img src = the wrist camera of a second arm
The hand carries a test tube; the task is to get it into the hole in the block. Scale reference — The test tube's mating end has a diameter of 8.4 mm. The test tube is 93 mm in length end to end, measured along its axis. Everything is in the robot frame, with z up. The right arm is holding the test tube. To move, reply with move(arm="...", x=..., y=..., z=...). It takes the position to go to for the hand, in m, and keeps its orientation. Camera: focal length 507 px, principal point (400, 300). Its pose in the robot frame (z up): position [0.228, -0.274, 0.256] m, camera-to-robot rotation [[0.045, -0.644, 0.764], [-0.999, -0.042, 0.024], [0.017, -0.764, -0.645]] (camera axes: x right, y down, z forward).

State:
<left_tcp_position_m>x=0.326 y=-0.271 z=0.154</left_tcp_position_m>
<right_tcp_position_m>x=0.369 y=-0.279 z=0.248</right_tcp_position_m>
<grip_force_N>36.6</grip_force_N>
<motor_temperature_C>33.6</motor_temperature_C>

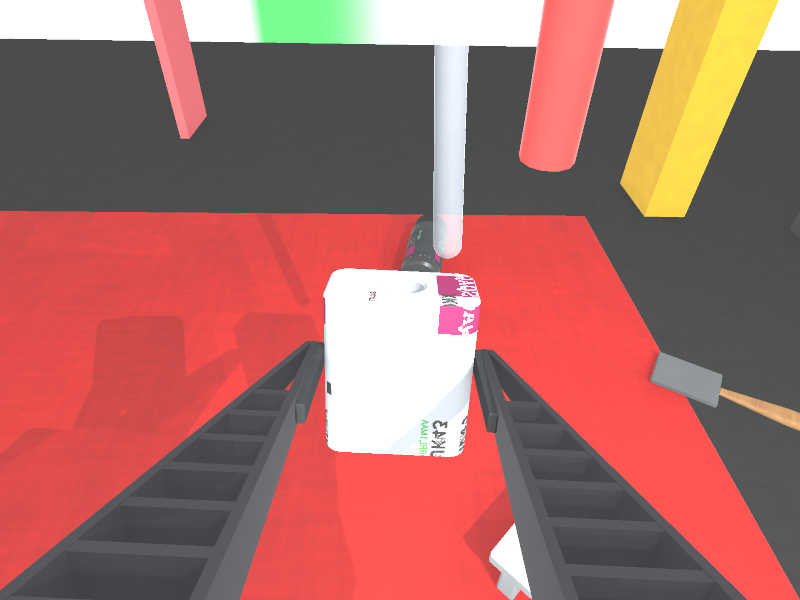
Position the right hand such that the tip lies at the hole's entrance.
move(arm="right", x=0.351, y=-0.267, z=0.251)
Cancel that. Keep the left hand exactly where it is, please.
move(arm="left", x=0.326, y=-0.271, z=0.154)
